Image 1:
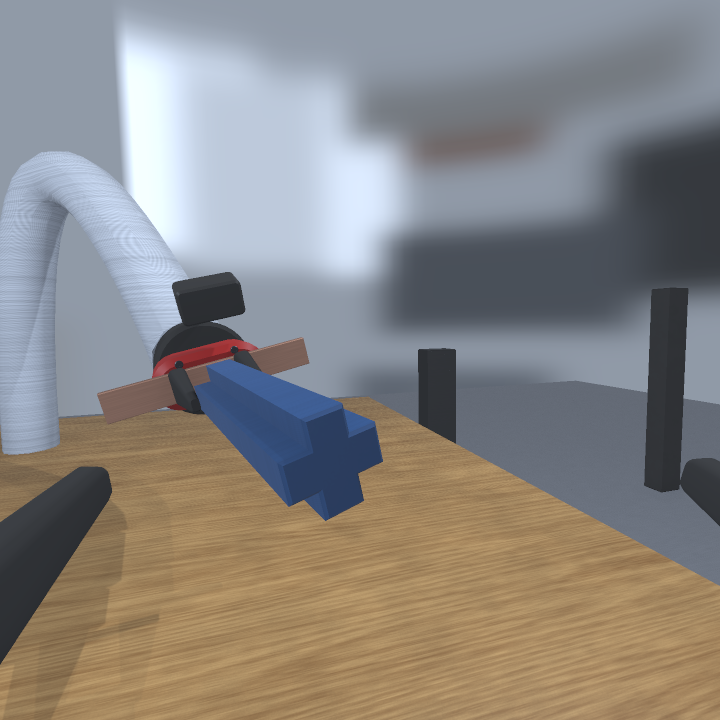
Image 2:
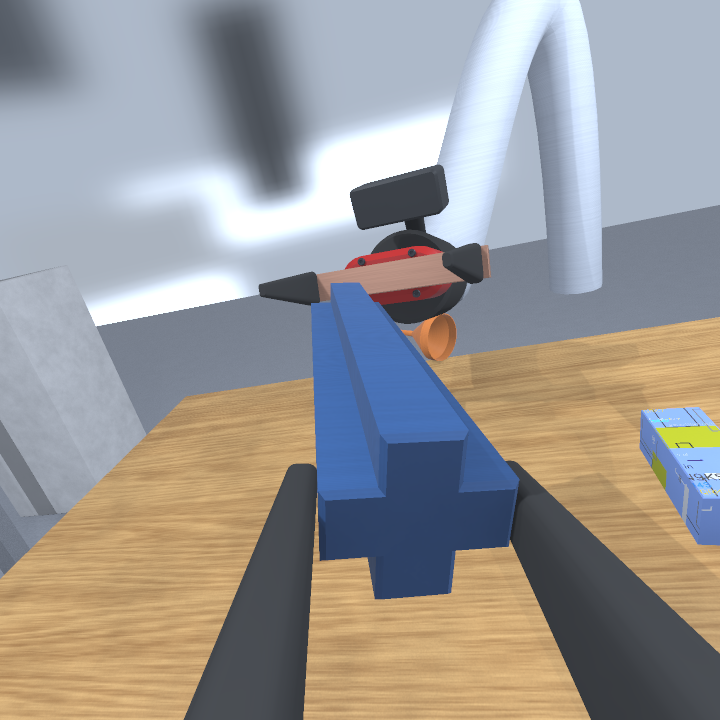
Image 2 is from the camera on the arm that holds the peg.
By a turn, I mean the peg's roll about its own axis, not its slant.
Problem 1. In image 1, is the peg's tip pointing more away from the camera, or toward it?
Toward

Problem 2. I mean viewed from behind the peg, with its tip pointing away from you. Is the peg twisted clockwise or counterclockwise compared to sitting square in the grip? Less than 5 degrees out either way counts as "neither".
neither

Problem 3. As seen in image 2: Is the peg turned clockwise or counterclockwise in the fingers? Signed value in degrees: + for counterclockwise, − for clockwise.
0
